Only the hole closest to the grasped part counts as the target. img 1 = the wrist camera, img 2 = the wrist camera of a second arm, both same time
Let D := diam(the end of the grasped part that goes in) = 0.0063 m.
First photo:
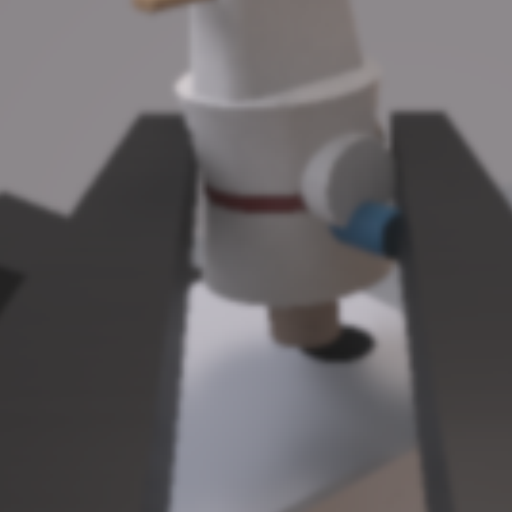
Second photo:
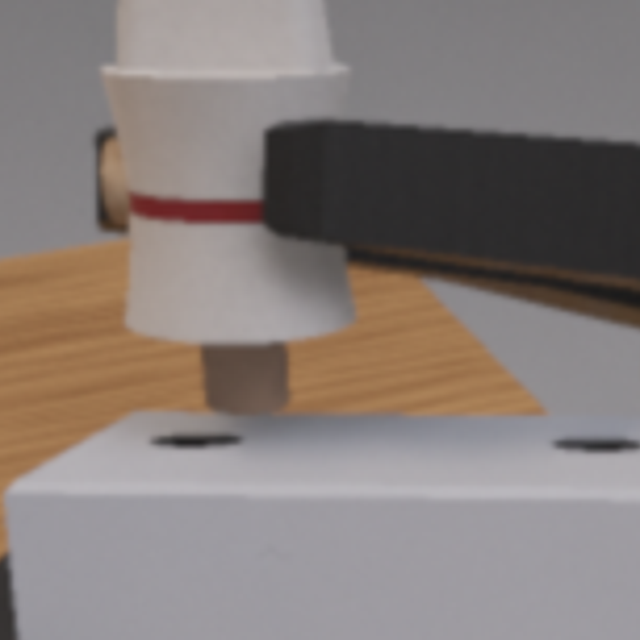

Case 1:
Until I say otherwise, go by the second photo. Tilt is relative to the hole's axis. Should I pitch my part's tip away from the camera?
No.
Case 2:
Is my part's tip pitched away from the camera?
Yes.
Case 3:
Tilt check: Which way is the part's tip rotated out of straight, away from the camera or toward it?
The tip is rotated 7° away from the camera.
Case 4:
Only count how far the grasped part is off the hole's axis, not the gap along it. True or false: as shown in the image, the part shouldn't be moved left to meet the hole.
False
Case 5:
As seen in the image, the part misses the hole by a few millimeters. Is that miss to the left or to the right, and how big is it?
To the right, 3.9 mm
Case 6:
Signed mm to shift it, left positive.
3.9 mm
